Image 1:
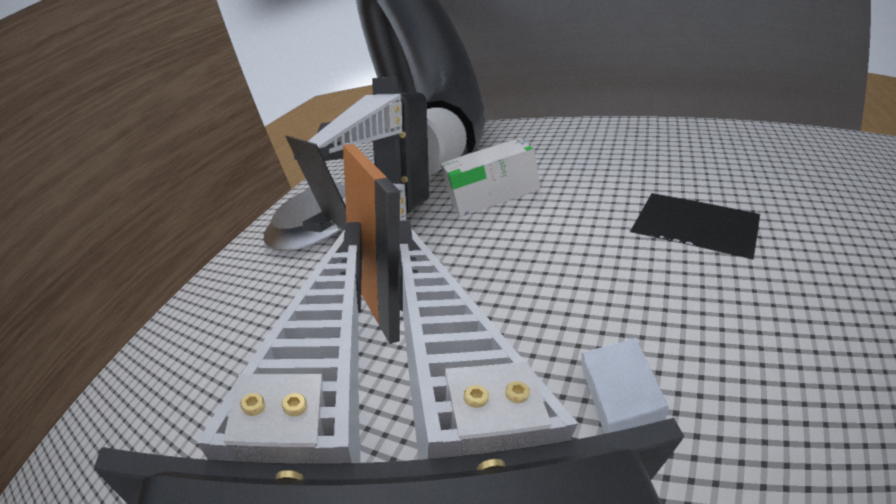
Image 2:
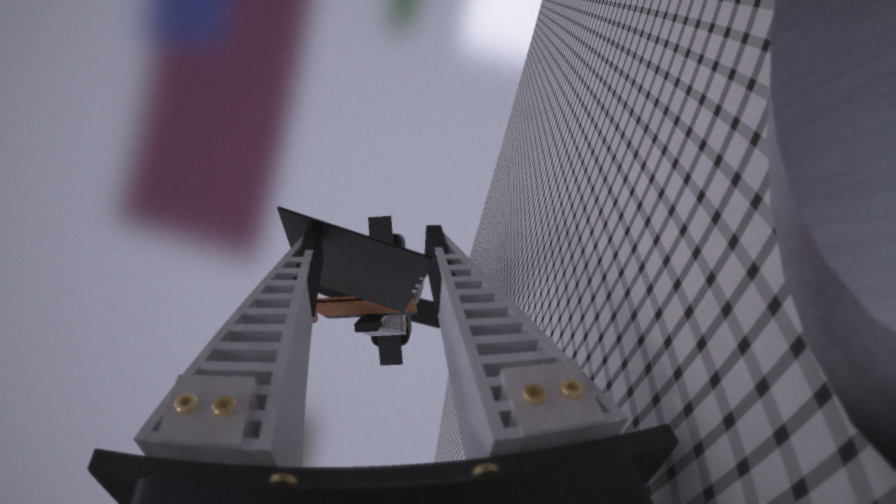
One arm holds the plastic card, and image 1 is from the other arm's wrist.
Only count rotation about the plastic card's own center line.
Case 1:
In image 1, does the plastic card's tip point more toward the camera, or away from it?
toward

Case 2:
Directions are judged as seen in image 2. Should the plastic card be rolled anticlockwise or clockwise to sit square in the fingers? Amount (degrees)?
anticlockwise, 18.9°

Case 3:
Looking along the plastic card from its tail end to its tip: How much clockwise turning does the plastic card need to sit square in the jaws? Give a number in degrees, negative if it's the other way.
-18.9
